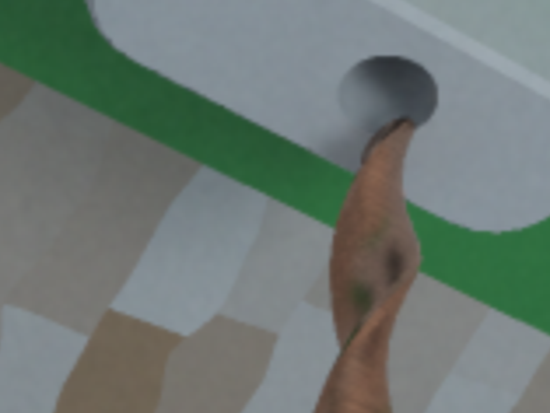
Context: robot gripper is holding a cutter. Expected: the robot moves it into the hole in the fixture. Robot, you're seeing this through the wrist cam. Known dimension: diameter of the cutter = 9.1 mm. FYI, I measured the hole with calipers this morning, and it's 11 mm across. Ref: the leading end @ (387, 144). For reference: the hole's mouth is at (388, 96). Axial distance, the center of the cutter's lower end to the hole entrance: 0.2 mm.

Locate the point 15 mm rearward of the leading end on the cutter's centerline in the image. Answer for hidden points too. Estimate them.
(376, 254)
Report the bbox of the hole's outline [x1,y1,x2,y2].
[337, 55, 438, 135]
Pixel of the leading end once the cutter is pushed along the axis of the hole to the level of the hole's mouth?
(387, 143)
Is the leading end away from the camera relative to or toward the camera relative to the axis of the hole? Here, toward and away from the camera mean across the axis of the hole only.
Away
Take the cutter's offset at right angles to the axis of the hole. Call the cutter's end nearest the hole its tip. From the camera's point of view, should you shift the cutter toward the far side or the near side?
The near side
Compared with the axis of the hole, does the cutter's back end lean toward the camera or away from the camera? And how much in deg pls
0.4° toward
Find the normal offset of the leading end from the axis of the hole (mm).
6.6
